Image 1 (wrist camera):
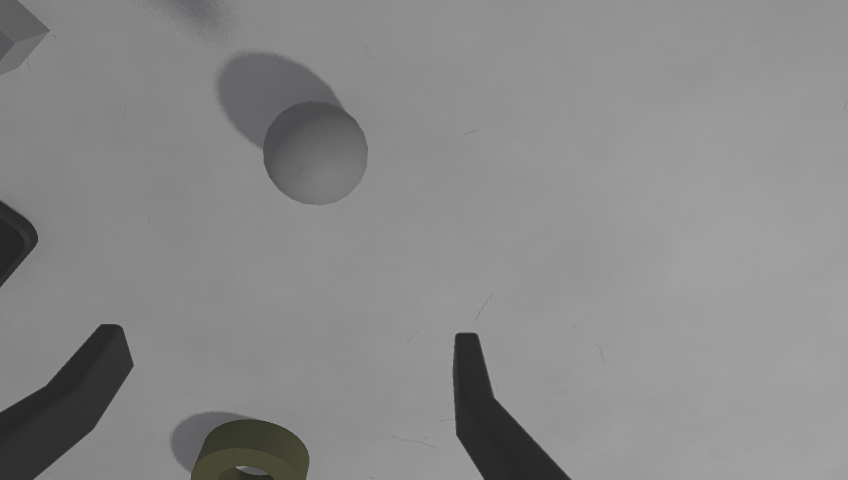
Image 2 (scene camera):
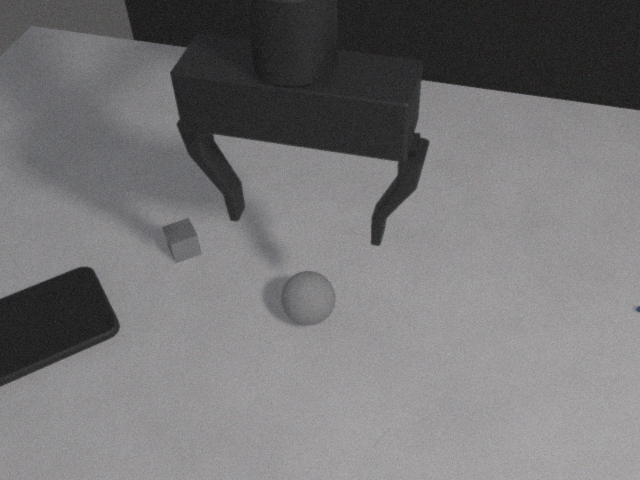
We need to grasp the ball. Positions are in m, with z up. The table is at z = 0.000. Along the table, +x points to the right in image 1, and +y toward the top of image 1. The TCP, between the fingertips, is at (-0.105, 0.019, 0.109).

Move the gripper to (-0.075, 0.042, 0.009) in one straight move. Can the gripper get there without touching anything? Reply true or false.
false

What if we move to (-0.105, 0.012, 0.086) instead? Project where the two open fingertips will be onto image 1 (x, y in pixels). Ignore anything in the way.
(169, 314) and (449, 321)

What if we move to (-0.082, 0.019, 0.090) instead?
(241, 302) and (534, 309)

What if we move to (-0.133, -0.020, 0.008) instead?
(191, 261) and (378, 266)

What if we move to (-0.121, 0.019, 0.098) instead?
(88, 320) and (394, 327)

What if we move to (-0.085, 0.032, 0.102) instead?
(208, 286) and (534, 294)

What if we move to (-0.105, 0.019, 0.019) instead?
(231, 190) and (444, 195)
